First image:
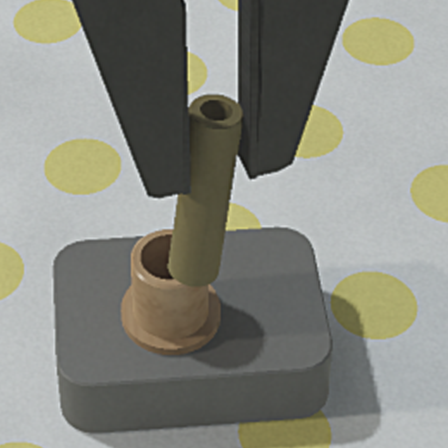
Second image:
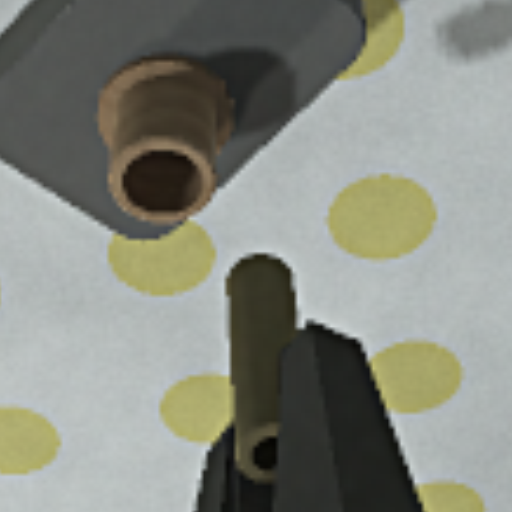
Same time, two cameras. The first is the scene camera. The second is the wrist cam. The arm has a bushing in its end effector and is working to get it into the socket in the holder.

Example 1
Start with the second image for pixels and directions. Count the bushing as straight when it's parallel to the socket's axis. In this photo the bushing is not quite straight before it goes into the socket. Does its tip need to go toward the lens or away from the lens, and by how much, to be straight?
Toward the lens, 7°

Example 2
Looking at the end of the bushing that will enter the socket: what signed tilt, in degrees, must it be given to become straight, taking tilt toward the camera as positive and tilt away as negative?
7°

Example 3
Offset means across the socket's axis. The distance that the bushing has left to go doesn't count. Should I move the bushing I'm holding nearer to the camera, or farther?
I should move it nearer.

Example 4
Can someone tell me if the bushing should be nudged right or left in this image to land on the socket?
It should be nudged left.
